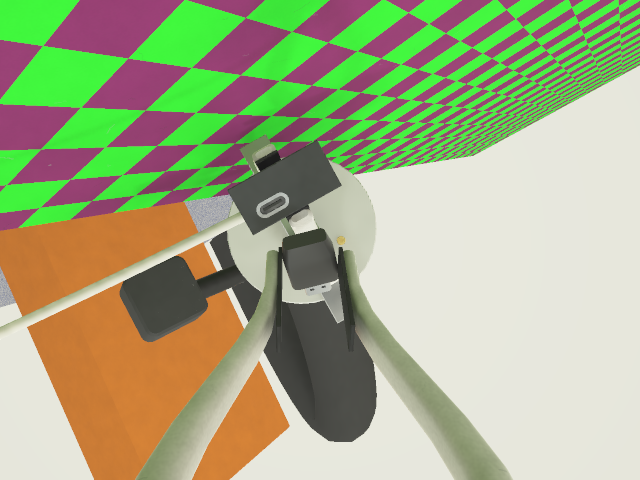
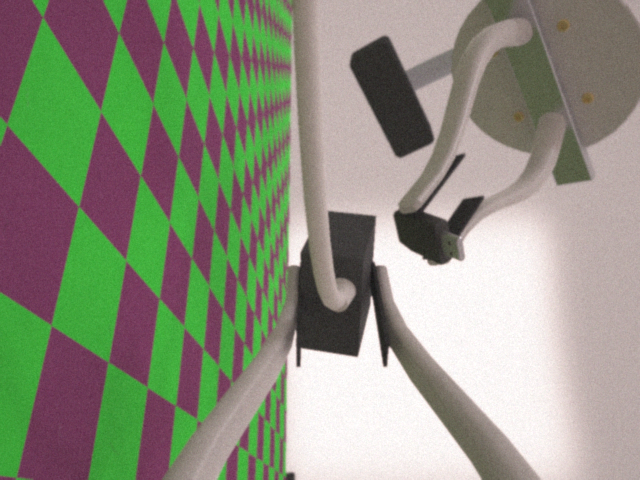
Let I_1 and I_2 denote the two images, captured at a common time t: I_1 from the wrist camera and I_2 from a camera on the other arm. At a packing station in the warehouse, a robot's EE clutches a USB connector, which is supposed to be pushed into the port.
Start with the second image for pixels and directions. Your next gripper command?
Swing the USB connector's rear end 44° to the right and 14° nearer to the camera, pivoting on its leading end. Twist it 16° anticlockwise, as seen from its rear end. Move the USB connector 3.0 cm to the left and 0.2 cm further from the camera. Then guide it straight in.
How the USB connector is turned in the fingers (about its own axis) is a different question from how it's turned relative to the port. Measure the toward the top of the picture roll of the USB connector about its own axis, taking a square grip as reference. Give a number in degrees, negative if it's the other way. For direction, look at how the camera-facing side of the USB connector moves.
10
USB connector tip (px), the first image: (318, 290)
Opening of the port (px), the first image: (272, 205)
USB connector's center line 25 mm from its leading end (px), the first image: (305, 243)
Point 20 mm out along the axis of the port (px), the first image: (273, 208)
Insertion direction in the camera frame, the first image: [-0.09, -0.11, 0.99]
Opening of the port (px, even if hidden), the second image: (357, 243)
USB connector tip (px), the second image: (461, 249)
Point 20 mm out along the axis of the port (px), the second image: (367, 214)
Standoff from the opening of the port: 0.2 cm
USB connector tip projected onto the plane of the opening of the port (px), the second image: (461, 253)
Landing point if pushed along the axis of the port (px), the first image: (318, 289)
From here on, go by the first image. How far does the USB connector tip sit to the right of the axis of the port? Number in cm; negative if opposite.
1.4
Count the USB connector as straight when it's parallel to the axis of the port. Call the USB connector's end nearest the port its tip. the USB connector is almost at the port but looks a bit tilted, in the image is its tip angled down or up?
its tip is angled down.
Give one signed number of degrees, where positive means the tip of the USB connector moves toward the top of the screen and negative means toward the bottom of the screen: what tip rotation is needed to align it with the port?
43
